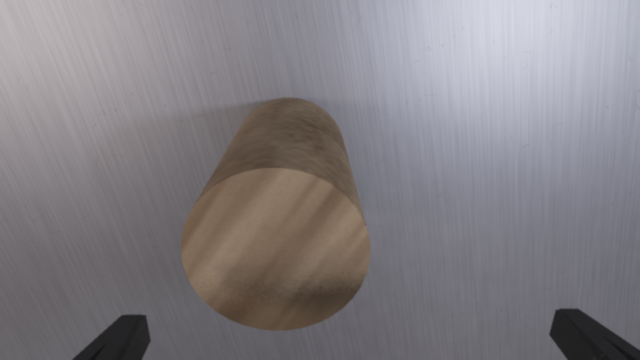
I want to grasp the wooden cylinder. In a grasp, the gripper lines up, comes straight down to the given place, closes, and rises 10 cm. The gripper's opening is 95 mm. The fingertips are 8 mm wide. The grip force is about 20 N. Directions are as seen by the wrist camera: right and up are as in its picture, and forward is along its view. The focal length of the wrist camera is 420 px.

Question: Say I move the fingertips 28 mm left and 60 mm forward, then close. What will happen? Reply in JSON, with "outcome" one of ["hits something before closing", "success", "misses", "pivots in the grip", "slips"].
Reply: {"outcome": "slips"}
